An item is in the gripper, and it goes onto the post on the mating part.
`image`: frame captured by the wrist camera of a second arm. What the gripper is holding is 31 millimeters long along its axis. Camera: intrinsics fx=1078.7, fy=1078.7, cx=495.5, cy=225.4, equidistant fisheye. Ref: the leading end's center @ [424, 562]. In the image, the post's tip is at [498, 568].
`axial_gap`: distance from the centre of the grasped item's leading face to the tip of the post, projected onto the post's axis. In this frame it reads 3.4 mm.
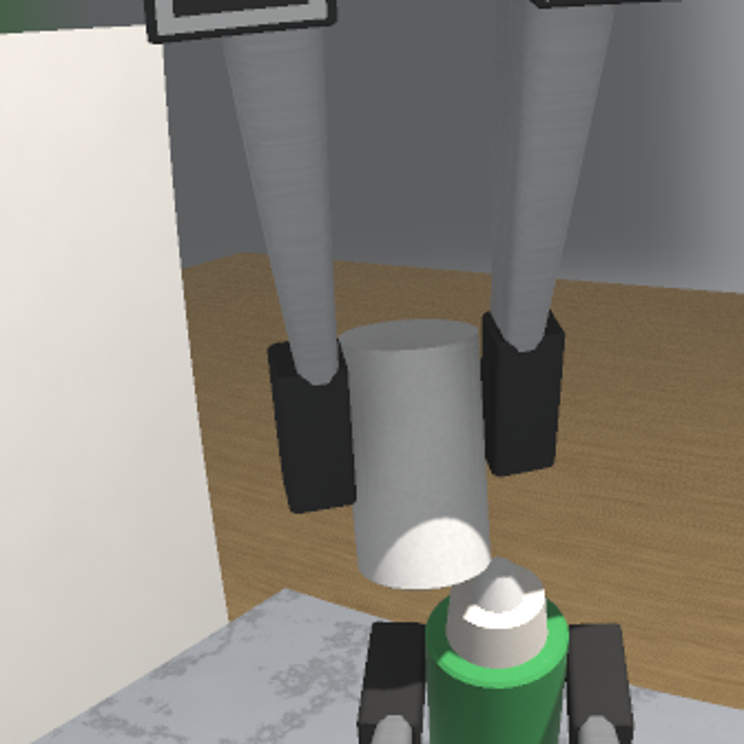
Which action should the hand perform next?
Swing the item's rear end 3° right and 20° closer to the camera, pivoting on its leading end. Shift the item 10.0 mm right and 2.1 mm farther from the camera. Then slide it straight on.

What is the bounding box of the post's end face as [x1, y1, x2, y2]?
[482, 557, 514, 579]

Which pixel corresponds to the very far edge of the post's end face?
[497, 557]

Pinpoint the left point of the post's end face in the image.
[482, 568]

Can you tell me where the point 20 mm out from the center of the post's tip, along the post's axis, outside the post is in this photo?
[501, 457]

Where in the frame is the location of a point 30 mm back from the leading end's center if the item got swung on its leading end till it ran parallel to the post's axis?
[418, 380]

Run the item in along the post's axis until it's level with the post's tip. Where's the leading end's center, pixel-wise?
[425, 579]

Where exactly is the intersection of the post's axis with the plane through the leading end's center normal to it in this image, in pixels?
[498, 551]
